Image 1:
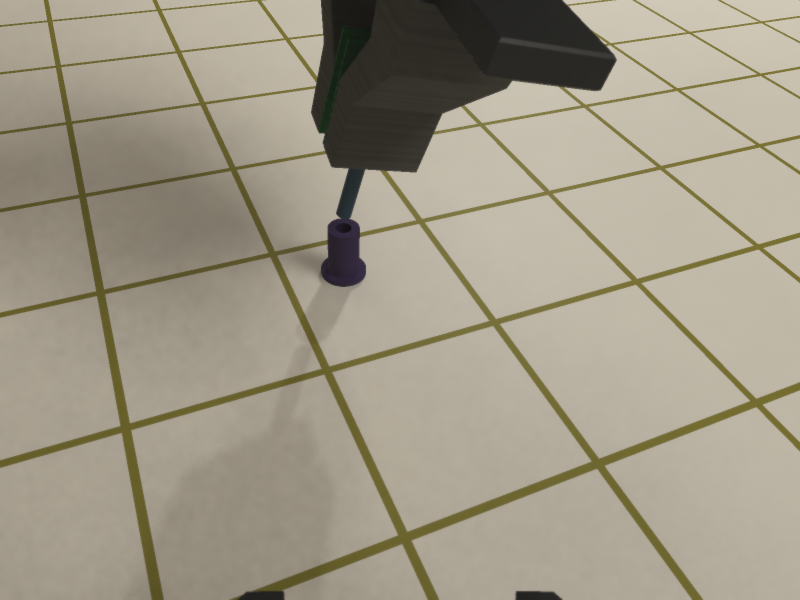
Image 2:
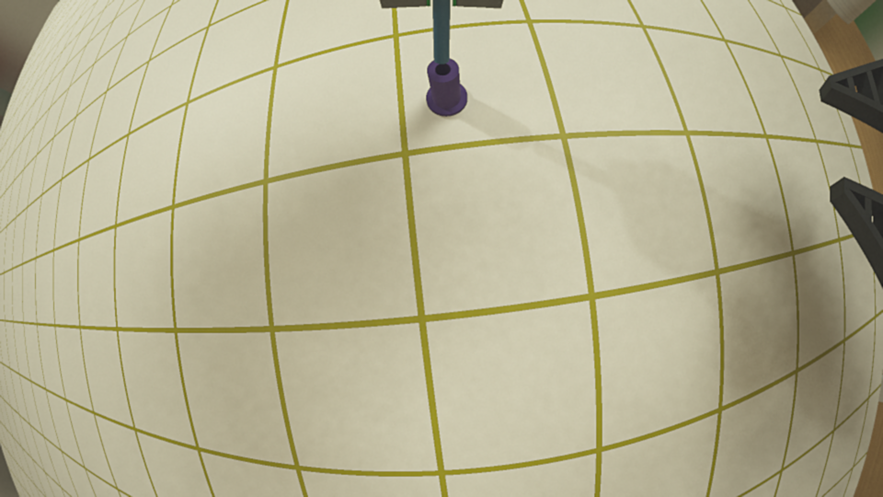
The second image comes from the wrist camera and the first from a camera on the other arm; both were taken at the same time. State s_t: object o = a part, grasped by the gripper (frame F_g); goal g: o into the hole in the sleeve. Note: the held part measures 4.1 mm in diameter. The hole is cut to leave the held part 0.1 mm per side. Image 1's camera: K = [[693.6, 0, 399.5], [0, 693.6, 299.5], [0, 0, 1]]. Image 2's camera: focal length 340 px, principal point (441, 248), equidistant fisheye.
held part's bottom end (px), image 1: (343, 214)
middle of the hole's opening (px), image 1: (343, 227)
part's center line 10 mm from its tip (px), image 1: (352, 184)
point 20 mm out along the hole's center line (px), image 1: (343, 164)
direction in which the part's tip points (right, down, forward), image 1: [-0.28, 0.69, 0.67]
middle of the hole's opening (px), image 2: (442, 69)
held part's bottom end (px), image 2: (441, 59)
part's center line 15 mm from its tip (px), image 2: (441, 11)
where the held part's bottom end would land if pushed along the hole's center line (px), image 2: (442, 69)
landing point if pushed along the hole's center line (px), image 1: (343, 227)
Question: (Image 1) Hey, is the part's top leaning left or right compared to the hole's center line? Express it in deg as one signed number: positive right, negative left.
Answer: +13
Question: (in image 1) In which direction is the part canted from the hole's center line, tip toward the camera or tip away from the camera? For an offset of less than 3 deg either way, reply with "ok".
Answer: ok
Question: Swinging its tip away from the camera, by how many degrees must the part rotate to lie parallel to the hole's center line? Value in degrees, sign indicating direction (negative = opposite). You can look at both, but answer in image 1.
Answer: -2
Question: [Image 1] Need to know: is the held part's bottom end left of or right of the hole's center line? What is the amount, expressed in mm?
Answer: 0.0 mm
